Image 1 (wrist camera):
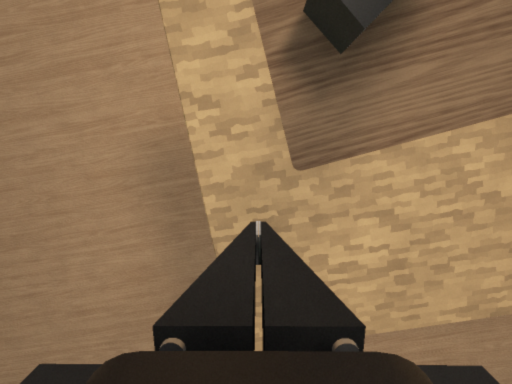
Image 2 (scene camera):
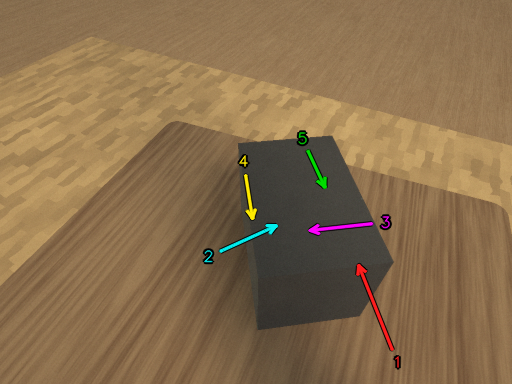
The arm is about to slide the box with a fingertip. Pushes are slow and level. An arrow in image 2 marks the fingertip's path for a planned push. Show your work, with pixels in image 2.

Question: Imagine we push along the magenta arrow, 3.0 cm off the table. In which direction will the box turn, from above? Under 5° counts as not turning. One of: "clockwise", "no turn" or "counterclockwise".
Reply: Center of mass: (297, 227)
Path: (371, 223) to (310, 230)
Looking along the push, its line passes 0.1 cm right of the center of mass.
That leaves almost no lever to turn it.
Answer: no turn
